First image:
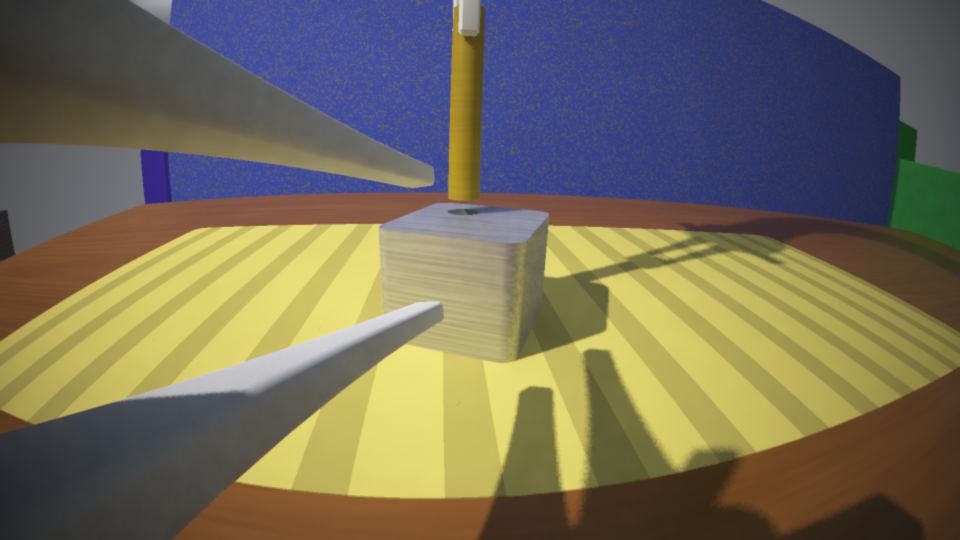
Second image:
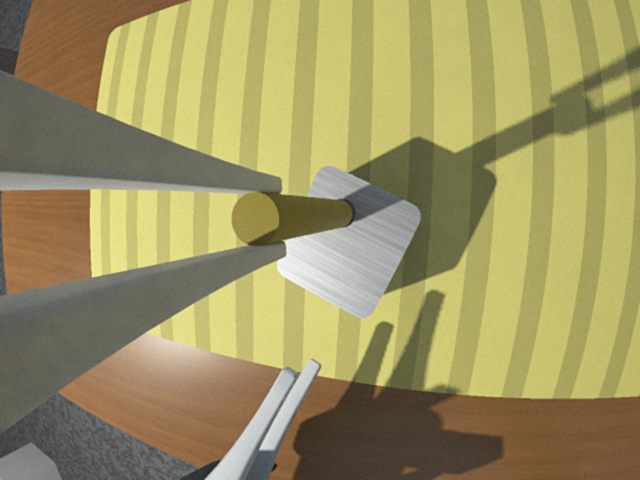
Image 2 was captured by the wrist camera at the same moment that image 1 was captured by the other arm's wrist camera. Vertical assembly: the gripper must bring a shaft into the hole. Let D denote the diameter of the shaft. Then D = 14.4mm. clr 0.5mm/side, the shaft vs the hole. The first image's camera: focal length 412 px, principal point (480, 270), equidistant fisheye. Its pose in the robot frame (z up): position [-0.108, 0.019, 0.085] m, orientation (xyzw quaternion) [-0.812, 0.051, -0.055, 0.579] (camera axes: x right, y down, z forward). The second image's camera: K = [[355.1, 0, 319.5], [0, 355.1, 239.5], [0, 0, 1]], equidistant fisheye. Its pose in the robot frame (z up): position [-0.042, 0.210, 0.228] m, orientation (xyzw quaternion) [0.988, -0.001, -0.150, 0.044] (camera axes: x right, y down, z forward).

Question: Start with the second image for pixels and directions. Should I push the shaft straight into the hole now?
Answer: Yes. It's lined up and straight, so slide it straight in.
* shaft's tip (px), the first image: (463, 198)
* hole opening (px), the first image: (463, 211)
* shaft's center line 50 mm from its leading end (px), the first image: (466, 90)
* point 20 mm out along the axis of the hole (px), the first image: (464, 169)
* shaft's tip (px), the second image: (338, 213)
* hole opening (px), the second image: (341, 213)
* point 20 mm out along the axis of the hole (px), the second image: (331, 213)
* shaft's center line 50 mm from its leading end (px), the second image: (304, 215)
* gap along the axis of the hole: 7 mm
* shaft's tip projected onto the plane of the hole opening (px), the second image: (341, 213)
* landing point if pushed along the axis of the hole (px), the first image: (463, 212)
